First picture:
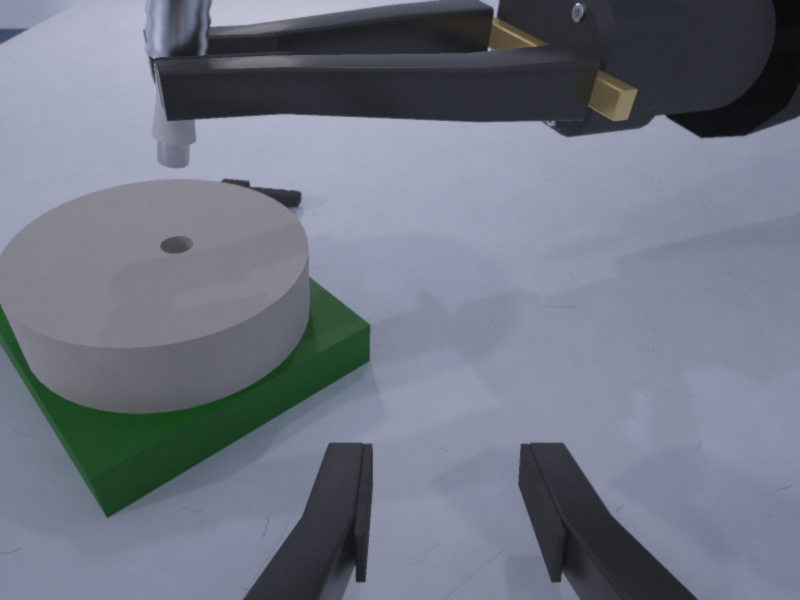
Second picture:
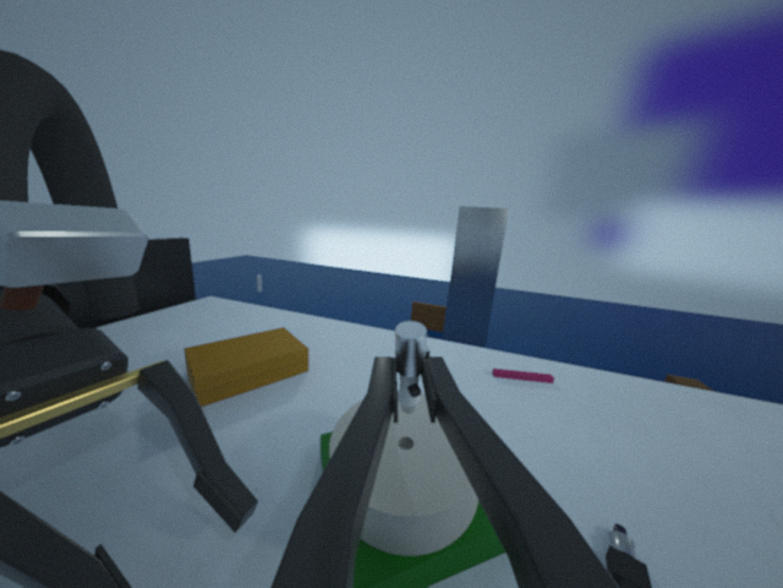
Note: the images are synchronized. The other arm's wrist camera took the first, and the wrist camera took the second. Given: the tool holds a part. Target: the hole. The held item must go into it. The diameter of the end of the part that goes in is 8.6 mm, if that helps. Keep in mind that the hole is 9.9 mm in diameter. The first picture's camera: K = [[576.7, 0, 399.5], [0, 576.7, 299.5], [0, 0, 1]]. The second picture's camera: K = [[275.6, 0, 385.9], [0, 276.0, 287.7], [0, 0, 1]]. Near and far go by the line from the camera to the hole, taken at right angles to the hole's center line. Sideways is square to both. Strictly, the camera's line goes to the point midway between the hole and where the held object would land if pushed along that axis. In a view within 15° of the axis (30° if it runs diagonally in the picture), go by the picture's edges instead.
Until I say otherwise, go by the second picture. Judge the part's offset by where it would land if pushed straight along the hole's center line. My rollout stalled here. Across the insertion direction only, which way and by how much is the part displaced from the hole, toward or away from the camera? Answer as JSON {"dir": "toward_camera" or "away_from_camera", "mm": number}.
{"dir": "toward_camera", "mm": 3.2}
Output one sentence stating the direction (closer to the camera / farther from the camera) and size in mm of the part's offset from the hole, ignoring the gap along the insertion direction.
The part is 3.2 mm closer to the camera.
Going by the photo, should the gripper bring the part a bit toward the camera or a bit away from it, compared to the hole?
A bit away from the camera, 3.2 mm.
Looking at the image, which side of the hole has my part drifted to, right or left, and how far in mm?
Right, 0.9 mm
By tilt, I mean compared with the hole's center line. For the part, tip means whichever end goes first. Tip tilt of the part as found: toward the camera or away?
As found, the tip is tilted 10.7° away from the camera.
